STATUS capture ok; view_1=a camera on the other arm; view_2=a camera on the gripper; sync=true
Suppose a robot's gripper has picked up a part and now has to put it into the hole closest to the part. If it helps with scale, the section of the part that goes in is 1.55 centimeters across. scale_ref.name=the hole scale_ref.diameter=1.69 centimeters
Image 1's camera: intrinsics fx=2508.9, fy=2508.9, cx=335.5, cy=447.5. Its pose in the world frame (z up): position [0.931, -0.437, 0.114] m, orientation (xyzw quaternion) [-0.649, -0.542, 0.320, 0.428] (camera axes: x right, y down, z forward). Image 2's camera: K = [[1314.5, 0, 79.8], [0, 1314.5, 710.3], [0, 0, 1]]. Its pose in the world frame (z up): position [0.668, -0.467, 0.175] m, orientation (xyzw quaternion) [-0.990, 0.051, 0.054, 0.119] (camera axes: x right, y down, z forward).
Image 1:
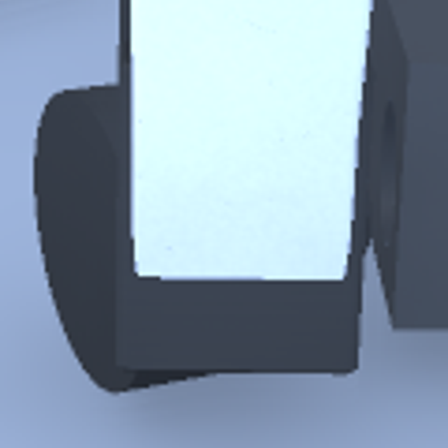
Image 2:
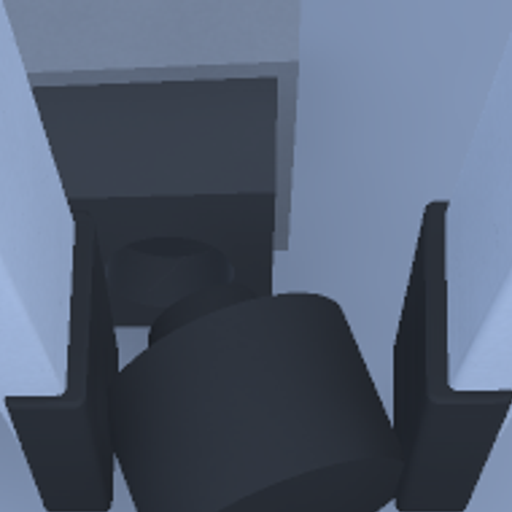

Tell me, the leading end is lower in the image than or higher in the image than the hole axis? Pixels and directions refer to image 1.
Lower
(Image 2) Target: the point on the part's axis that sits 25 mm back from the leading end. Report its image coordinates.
x=268, y=486
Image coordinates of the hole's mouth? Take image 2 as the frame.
x=168, y=273
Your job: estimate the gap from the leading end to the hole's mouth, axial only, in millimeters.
5.4 mm
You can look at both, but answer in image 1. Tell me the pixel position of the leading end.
x=342, y=200
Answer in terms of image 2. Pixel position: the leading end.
x=201, y=318
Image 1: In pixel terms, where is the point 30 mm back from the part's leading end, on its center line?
x=90, y=242
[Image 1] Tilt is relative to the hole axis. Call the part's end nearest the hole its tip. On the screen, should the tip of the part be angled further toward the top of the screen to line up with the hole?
No
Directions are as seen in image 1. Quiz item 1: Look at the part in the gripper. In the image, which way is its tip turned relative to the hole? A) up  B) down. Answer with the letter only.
A
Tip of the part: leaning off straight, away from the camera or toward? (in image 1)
Away
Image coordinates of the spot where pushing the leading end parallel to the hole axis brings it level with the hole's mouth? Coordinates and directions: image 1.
x=390, y=201
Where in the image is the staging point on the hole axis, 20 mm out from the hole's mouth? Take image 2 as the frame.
x=163, y=414
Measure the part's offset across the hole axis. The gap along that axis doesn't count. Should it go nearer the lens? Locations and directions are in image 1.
No
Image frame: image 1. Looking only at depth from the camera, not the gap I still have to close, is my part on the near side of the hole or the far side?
It's on the near side.
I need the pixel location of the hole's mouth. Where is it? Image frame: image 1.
x=388, y=172
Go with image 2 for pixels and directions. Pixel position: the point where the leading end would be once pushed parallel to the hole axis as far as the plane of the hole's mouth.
x=202, y=280
